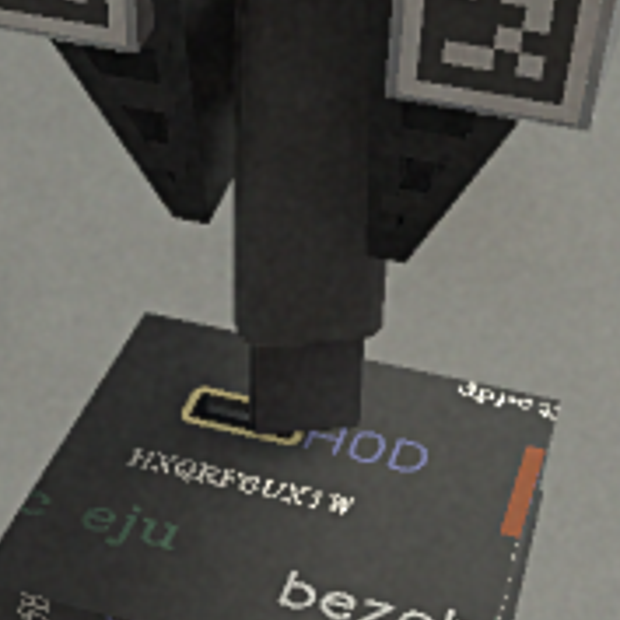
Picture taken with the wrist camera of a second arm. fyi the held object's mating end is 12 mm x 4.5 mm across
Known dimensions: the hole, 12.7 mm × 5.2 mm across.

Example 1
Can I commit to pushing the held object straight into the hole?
Not yet. Tilt the held object's top 3° right and 9° to the near side, pivoting on its leading end. Turn it 27° clockwise, as seen from its top. Shift the held object 7 mm left and 7 mm to the far side. Then slide it straight in.

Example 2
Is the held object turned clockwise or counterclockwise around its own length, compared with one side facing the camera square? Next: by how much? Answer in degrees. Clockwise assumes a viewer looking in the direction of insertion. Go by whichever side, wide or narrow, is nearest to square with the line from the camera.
12° counterclockwise

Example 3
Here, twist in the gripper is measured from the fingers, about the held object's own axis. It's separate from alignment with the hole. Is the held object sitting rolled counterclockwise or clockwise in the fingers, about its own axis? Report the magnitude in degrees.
27° counterclockwise
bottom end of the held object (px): [303, 423]
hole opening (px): [245, 415]
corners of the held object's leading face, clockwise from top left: [247, 417], [351, 409], [360, 428], [254, 437]
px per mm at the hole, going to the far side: 5.3
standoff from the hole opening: 5 mm
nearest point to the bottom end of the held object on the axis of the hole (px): [247, 382]
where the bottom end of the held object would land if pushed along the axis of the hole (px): [300, 456]
